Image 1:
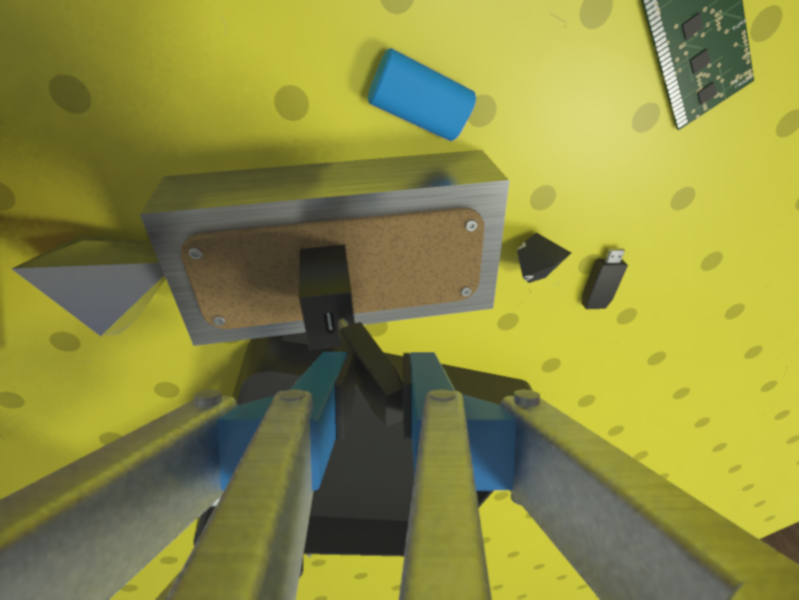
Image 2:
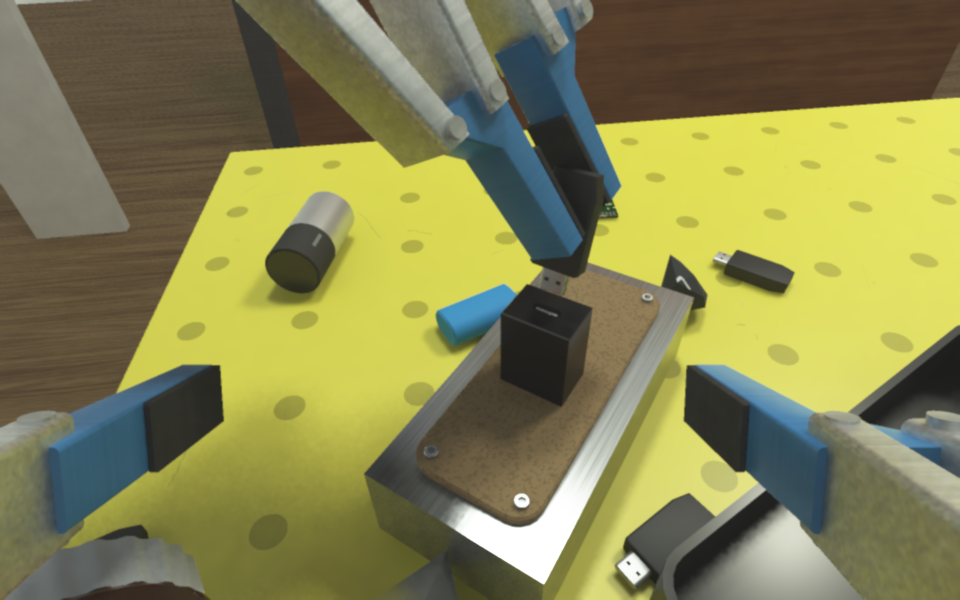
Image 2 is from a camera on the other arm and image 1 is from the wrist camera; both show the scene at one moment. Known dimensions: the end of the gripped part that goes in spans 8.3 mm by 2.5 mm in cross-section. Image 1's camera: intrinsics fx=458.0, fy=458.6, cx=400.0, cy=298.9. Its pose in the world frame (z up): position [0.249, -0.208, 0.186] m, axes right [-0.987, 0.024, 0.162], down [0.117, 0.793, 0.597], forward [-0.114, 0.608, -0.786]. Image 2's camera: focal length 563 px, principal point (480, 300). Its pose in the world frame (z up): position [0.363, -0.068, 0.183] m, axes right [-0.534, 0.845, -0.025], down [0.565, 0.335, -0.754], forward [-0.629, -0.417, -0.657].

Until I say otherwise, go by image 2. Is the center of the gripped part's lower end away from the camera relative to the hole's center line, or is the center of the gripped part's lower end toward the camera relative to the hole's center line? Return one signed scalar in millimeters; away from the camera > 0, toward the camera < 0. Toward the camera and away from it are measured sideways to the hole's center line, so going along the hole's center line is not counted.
4

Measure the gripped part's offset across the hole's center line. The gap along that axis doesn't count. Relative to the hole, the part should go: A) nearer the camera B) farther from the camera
A

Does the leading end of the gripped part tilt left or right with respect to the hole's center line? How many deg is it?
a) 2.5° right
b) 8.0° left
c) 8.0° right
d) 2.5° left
b

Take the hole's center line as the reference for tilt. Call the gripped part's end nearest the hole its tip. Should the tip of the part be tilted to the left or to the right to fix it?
The tip should be tilted to the right.

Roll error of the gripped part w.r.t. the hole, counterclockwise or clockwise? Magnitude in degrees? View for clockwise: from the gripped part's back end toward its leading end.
1.4° clockwise

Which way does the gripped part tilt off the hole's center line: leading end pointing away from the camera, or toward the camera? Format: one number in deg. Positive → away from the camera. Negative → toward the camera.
-17.5
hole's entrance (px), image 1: (329, 323)
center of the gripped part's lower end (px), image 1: (342, 328)
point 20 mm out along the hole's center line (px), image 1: (332, 369)
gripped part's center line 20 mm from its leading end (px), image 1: (371, 371)
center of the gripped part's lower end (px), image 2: (551, 290)
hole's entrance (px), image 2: (546, 309)
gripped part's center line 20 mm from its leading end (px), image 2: (567, 222)
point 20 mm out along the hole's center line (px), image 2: (550, 252)
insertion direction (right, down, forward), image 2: [0.03, 0.75, 0.66]
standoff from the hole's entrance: 4 mm
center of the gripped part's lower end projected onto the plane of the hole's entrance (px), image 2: (550, 301)
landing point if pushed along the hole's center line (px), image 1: (341, 320)

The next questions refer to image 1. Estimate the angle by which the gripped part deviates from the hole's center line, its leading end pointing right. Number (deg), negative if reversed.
-19.2

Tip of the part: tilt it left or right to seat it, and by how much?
Right by 19.2°
